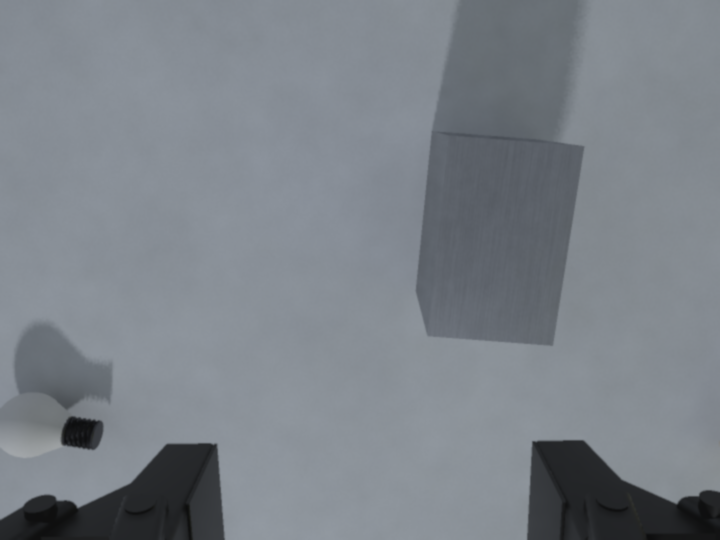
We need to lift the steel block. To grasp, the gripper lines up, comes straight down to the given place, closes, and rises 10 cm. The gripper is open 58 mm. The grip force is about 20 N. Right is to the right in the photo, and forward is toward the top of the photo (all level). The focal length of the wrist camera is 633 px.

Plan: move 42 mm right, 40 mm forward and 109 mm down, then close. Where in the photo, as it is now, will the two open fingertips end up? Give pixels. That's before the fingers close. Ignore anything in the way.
[412, 209] and [583, 207]

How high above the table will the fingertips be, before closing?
24 mm

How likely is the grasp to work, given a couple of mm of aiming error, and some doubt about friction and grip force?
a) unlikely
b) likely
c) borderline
b
